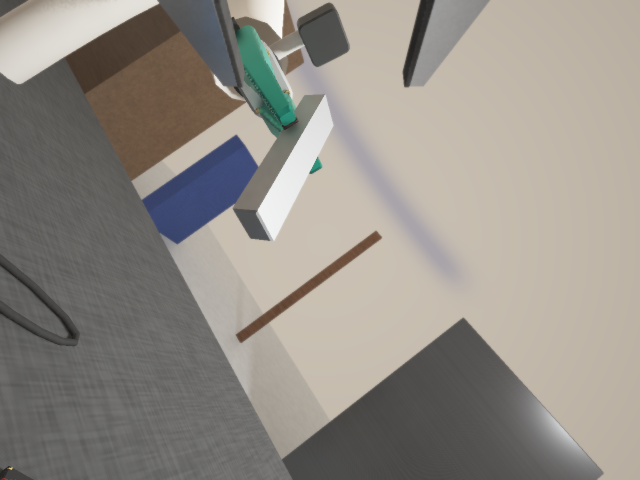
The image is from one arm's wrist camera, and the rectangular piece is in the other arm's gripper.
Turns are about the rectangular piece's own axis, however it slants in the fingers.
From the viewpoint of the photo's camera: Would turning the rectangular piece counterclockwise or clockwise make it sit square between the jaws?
Counterclockwise

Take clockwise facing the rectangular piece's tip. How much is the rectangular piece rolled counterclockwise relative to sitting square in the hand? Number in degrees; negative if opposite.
-11

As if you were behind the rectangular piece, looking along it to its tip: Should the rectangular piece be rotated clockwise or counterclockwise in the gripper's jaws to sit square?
Clockwise
